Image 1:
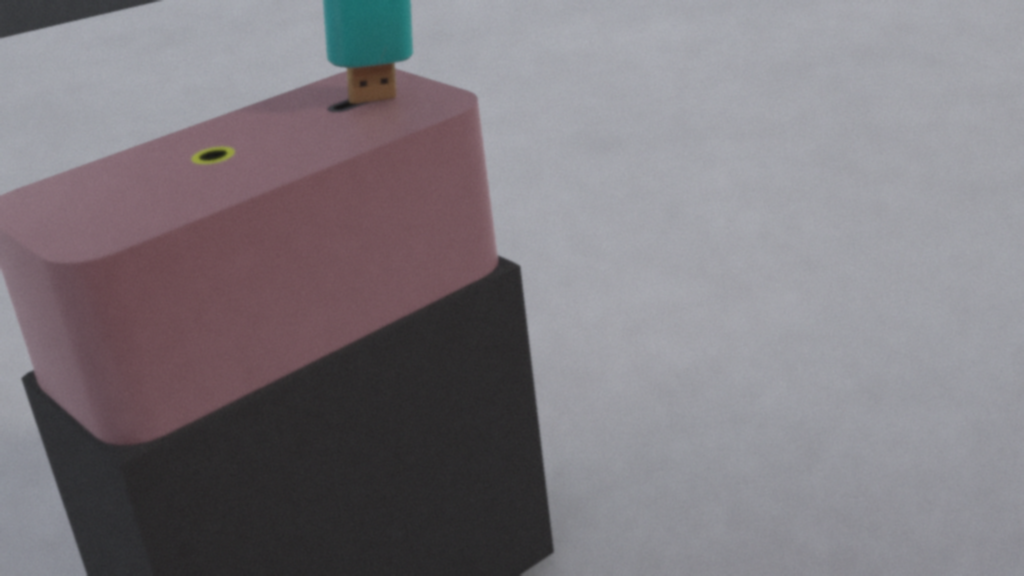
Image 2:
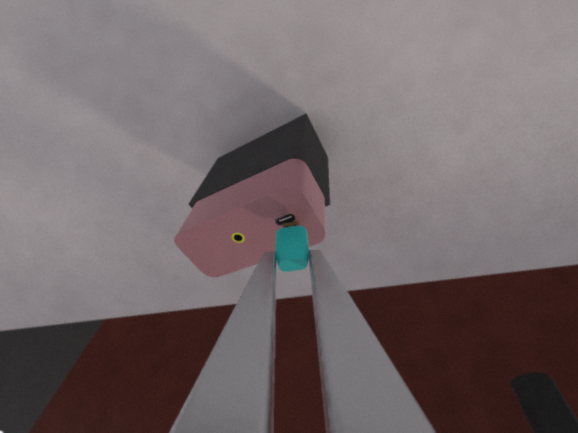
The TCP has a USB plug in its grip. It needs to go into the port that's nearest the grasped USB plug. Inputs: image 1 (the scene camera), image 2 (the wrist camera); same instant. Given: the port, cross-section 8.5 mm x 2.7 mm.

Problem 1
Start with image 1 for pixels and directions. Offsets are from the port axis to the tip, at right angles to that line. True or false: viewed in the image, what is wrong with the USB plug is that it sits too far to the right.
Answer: True
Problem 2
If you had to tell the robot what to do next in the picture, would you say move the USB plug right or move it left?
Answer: I'd say move it left.
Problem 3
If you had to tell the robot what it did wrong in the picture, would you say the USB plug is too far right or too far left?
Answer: I'd say it's too far right.
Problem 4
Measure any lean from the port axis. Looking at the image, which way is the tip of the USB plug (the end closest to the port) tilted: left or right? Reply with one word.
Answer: left
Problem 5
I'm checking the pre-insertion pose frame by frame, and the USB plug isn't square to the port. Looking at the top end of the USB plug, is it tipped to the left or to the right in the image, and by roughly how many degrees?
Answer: To the right, about 6°
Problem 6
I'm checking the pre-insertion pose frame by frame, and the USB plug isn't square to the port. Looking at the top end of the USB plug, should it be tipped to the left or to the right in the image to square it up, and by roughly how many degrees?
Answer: To the left, about 6°
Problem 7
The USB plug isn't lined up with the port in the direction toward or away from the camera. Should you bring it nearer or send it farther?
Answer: Farther
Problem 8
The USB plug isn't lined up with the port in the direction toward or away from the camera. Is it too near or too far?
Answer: Too near
